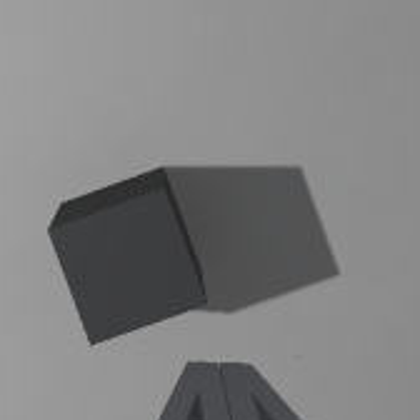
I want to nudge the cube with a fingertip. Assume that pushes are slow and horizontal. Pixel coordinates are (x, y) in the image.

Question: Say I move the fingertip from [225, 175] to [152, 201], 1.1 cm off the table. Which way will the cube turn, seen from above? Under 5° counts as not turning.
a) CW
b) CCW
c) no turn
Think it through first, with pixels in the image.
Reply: In the image, it goes mostly left.
The center of mass is at [129, 250]. Projected to the push's height, it's at [130, 243].
The push's line passes above the center of mass.
Pushing left, above the center of mass, turns it counterclockwise.
Answer: b
